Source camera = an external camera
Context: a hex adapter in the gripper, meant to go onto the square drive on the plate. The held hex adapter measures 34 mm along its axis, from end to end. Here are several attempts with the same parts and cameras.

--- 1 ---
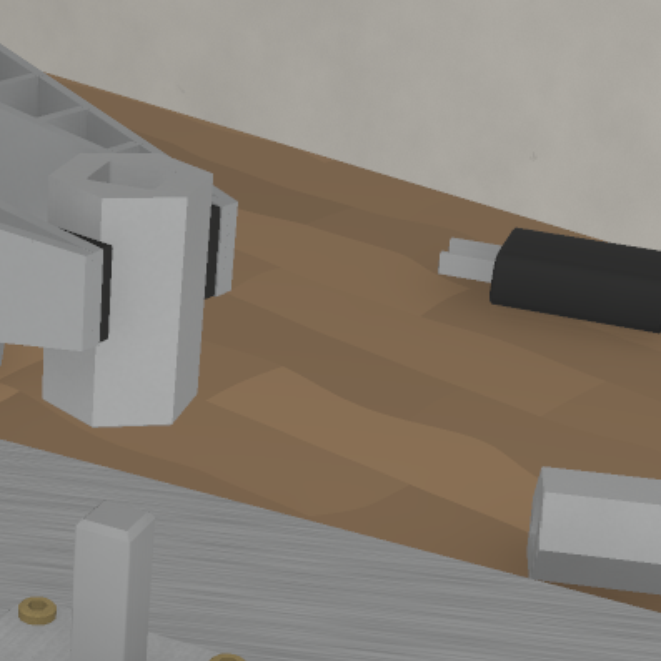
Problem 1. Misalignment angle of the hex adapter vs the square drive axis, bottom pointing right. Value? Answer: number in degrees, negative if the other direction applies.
0
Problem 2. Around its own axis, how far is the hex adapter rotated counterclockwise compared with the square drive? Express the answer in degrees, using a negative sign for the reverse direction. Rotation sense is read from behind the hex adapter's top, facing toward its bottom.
+6
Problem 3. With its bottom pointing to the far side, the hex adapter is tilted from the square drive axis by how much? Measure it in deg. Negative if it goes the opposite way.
0
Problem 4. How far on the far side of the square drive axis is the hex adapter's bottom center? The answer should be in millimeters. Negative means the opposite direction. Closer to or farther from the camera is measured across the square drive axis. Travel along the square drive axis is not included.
-3
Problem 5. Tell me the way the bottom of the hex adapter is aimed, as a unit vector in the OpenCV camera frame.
[-0.04, 0.88, 0.47]

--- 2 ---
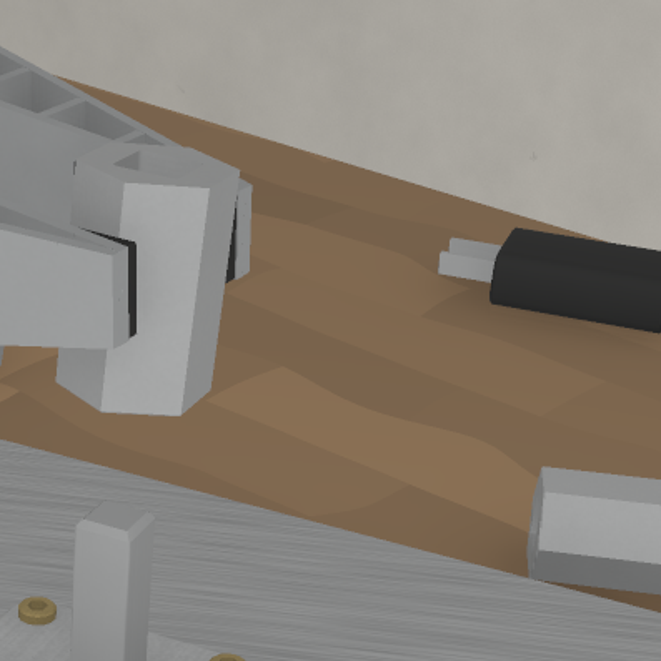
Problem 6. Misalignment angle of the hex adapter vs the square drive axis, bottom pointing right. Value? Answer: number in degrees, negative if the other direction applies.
-3
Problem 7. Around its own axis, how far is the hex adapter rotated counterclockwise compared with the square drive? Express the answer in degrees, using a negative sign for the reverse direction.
+2
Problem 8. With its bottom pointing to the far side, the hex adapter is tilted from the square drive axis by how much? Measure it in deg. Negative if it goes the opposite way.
-1
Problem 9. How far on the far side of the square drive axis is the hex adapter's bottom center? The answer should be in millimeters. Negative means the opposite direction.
-1
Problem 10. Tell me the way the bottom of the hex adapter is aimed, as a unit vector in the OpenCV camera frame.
[-0.09, 0.89, 0.44]

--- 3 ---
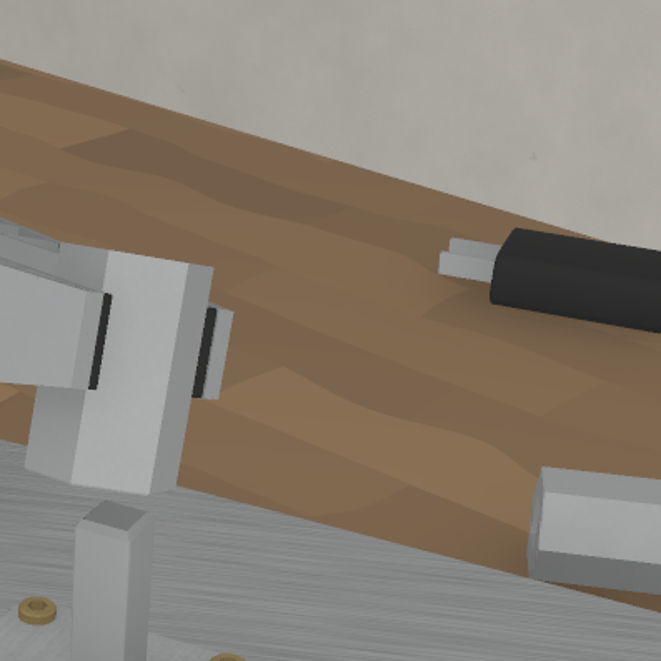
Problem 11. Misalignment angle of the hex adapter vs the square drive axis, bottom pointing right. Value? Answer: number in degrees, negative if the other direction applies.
-7
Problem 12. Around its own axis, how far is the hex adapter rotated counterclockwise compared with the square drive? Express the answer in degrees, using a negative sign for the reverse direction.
+3
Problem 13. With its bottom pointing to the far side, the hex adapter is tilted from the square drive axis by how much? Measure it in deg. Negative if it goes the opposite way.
-20
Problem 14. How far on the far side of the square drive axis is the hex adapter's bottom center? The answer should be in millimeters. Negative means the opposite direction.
-5
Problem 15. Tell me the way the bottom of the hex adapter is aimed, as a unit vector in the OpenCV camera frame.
[-0.16, 0.98, 0.14]

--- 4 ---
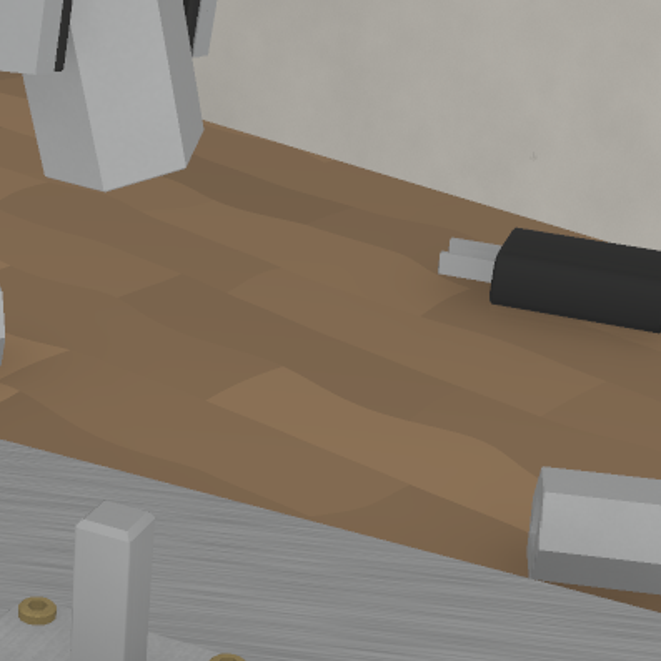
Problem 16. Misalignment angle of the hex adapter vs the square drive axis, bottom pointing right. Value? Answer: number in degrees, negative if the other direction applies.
+13
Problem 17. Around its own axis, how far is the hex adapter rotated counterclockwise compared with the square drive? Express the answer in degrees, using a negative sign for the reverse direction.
+11
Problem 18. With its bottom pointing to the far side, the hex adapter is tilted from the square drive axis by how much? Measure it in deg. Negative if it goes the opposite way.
+8
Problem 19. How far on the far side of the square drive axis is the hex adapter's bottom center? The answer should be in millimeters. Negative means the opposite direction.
-2
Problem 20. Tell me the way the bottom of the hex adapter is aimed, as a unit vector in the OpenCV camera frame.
[0.19, 0.81, 0.56]

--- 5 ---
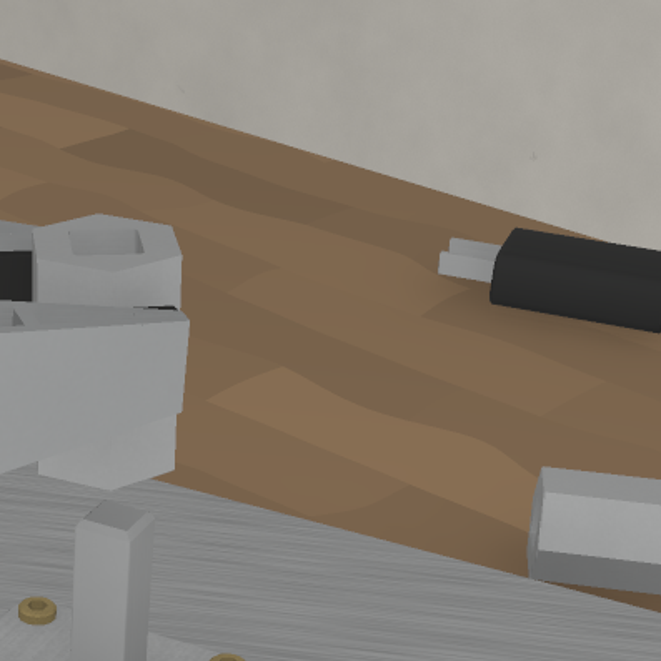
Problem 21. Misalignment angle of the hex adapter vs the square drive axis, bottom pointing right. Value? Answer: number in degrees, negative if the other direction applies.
+2
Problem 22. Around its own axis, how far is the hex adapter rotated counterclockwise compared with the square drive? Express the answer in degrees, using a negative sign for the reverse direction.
+32
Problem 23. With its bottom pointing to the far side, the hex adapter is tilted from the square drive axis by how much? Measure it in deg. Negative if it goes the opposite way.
+1
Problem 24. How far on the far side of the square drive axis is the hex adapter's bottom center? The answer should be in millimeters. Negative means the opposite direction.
-3
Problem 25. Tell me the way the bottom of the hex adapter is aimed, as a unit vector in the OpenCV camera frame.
[-0.01, 0.87, 0.48]

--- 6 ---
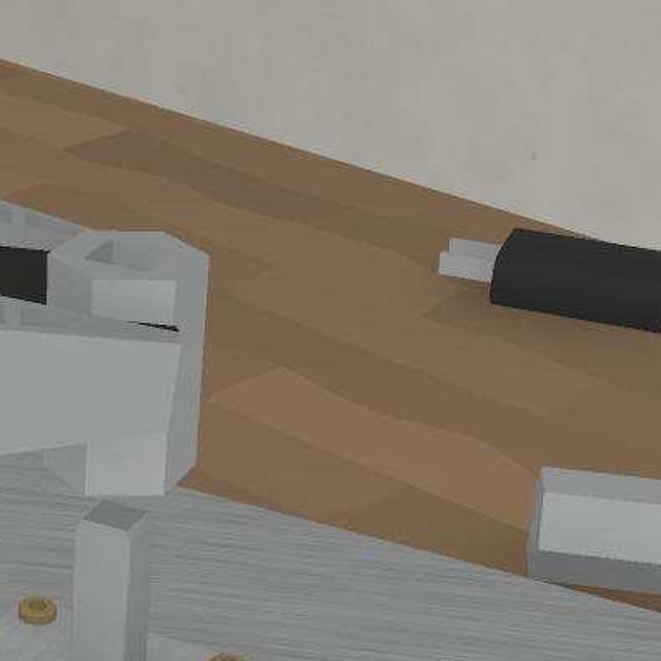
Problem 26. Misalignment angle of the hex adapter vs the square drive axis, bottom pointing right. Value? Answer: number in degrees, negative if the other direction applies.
0
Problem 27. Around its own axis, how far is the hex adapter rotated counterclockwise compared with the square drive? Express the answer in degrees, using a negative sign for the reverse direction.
0
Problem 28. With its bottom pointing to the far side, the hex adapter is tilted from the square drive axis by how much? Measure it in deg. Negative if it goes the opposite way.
0
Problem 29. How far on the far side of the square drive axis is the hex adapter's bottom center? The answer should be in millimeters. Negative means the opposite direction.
0
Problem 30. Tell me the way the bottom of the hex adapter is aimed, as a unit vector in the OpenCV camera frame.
[-0.03, 0.88, 0.47]

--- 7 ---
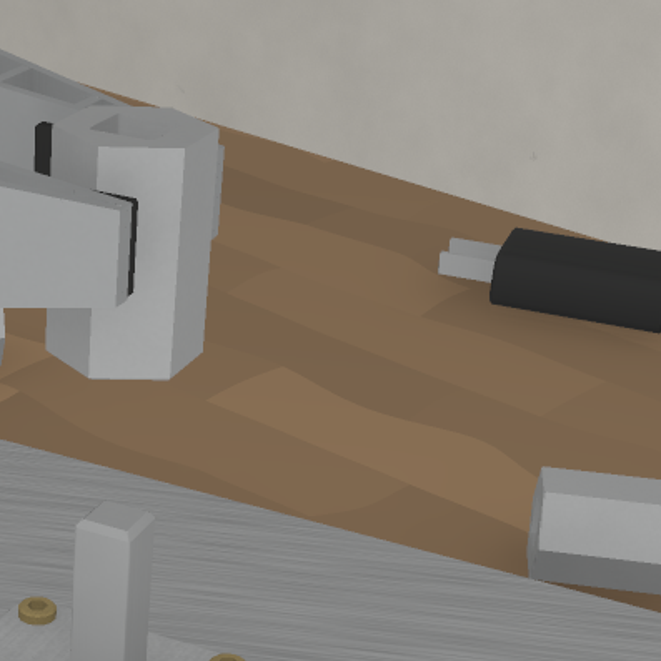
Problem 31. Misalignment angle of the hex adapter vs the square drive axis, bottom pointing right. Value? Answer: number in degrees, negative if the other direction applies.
0
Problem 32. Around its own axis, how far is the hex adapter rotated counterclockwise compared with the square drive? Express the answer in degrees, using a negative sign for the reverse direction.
0
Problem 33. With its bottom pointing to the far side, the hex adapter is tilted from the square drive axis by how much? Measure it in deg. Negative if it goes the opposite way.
0
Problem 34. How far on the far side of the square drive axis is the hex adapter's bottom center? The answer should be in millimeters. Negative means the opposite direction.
0
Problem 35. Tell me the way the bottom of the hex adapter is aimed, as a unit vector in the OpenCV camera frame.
[-0.04, 0.88, 0.47]

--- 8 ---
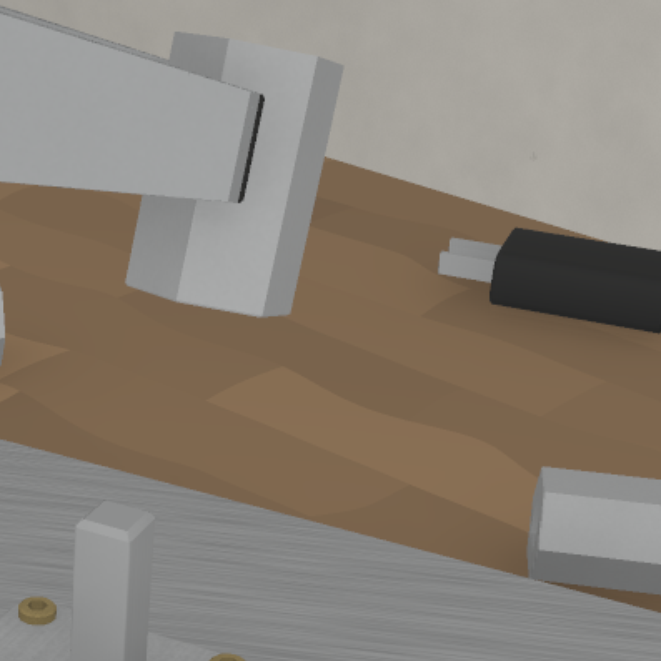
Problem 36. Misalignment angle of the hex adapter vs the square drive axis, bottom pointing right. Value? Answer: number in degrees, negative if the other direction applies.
-8
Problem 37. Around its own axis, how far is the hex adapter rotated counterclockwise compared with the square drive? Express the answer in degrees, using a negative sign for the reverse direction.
0
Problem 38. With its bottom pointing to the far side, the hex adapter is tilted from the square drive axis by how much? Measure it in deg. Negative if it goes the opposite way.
-16
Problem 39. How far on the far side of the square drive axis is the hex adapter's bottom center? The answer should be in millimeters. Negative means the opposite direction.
-14
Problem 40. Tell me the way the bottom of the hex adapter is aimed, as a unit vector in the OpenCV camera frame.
[-0.19, 0.96, 0.22]
